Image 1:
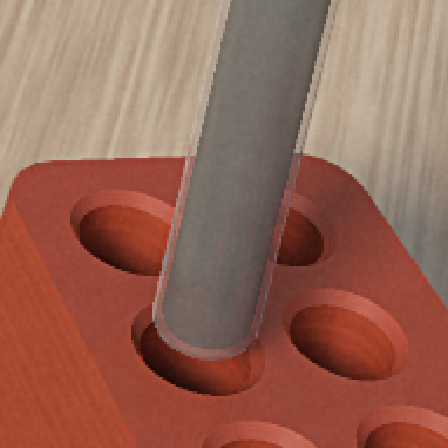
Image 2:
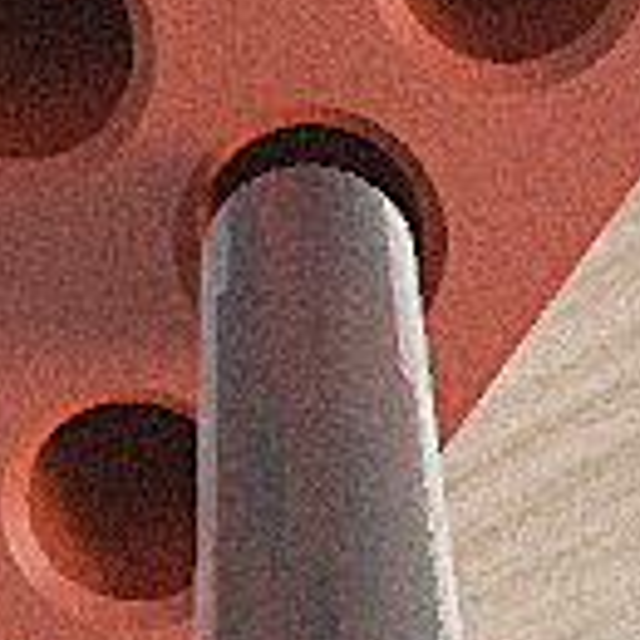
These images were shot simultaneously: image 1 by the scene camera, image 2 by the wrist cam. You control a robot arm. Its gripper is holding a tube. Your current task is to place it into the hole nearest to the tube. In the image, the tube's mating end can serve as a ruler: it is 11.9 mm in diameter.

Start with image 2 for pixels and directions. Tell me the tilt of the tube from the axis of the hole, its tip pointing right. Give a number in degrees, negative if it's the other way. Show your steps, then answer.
Tip at (307, 262)
30 mm back along its center line: (321, 527)
If it were straight, that would be at (294, 469)
The difference has a component of 30.3 px right
At about 21.26 px/mm, that's 30.3 / 21.26 = 1.4 mm
Its rear end leans asin(1.4 / 30) = 3° that way, so its tip points left
=> -3
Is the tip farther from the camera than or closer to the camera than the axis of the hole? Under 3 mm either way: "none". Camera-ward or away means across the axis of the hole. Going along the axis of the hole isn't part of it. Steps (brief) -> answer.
Image 2: tip at (307, 262), hole at (310, 245)
Image 1: tip at (203, 328), hole at (198, 346)
Let g be the gap along the axis, d the offset away from image 2's camera, and s the offset to the right in image 2
s ≈ -0.1 mm
In image 2 it looks 0.9 mm out along the axis: 0.31 g + 0.95 d = 0.9
In image 1 it looks 2.0 mm out along the axis: 0.8 g + 0.23 d - 0.56 s = 2.0
Solving: g = 2.4 mm, d = 0.2 mm
=> none
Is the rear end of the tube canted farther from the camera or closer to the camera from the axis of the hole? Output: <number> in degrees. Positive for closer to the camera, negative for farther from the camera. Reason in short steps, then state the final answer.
If it were straight, the tube would be seen about 18° from end-on
It's seen about 24° from end-on
Its rear end leans 24 - 18 = 6° farther from the camera, so its tip points closer to the camera
=> -6
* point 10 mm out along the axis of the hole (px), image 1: (225, 273)
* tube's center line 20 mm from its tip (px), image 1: (239, 175)
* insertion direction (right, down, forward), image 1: [-0.33, 0.88, 0.35]
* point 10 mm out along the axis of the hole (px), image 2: (306, 305)
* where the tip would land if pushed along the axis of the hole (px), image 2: (308, 248)
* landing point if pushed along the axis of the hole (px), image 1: (197, 344)
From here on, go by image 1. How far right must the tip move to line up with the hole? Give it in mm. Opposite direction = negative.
0.2
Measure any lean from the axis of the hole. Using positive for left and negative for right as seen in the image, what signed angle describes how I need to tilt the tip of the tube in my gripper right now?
6°
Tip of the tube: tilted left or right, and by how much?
Right by 6°
